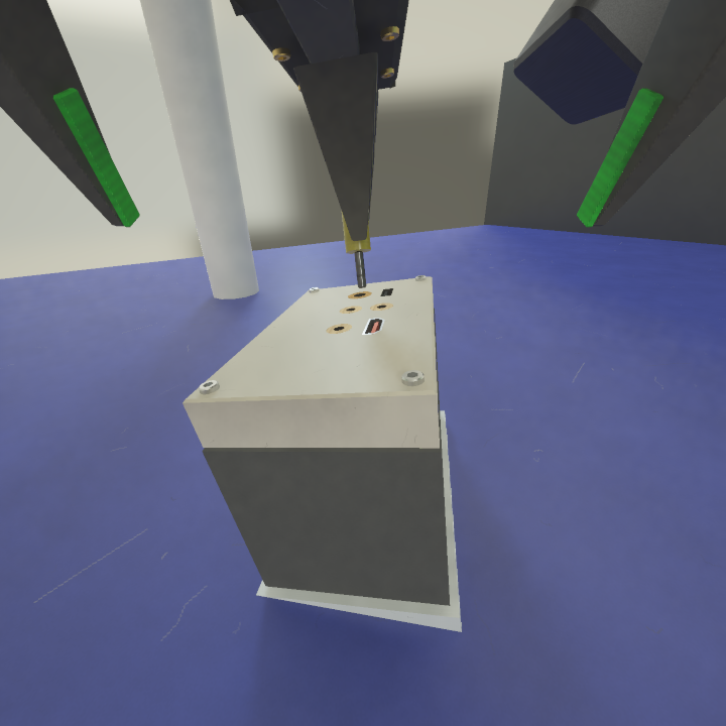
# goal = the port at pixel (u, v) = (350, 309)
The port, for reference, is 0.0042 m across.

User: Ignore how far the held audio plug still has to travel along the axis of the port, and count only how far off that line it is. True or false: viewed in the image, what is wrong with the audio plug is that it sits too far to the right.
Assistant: True
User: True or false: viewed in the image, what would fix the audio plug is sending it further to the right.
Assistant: False
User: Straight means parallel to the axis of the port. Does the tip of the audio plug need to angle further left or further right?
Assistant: Further right
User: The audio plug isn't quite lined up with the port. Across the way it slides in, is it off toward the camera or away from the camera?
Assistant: toward
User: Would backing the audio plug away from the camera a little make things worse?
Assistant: No
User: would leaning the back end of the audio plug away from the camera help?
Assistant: no
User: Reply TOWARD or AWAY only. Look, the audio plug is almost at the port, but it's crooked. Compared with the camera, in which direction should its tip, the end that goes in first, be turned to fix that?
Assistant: AWAY
